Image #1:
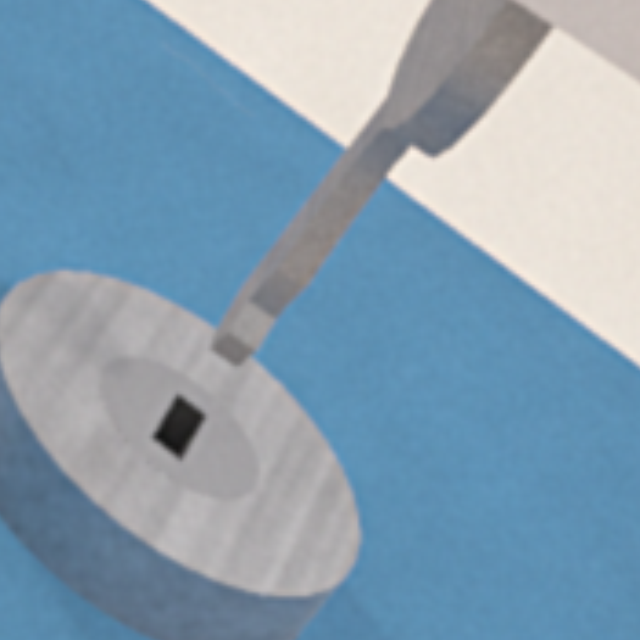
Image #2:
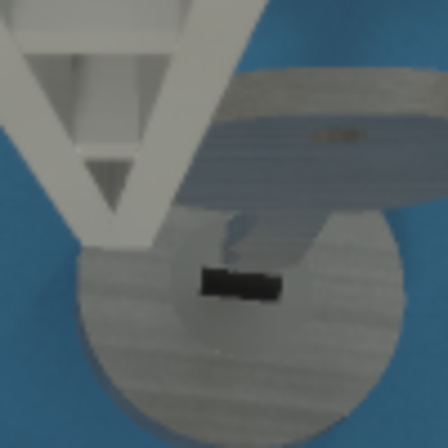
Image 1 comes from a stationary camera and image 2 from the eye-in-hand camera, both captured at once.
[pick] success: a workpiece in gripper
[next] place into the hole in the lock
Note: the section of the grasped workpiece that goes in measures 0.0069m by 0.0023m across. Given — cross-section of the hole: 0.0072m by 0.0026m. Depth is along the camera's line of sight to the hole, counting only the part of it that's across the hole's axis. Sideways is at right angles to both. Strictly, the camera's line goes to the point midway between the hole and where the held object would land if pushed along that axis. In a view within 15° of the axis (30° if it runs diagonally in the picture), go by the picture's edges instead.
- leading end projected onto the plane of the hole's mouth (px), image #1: (171, 420)

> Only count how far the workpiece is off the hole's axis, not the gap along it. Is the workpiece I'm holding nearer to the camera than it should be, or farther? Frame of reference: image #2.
It's farther than it should be.

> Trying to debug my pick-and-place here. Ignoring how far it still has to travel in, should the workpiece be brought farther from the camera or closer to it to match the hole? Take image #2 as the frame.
Closer
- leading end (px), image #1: (225, 350)
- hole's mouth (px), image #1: (179, 427)
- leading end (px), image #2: (252, 260)
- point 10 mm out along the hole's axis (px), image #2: (256, 259)
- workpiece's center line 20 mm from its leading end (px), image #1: (387, 138)
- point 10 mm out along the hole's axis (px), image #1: (257, 324)
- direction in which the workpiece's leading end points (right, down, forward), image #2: [0.01, 0.29, 0.96]

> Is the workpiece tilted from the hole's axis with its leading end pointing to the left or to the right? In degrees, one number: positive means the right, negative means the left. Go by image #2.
0
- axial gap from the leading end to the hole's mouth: 6.9 mm
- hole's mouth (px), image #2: (241, 285)

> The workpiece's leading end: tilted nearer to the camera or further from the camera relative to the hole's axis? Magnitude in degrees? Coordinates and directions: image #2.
0°
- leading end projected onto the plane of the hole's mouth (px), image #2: (242, 278)

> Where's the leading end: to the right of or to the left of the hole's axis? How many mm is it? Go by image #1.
0.6 mm left

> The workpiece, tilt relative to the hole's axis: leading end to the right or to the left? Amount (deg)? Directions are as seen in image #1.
0°
